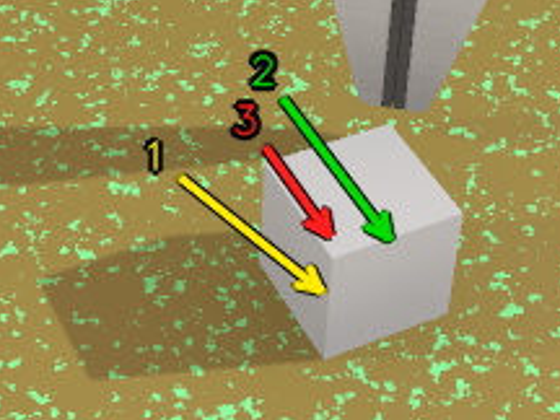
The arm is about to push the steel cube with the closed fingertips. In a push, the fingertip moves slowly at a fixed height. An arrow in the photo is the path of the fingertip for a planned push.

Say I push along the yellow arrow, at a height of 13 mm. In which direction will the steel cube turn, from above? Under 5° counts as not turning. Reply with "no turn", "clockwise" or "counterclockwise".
counterclockwise
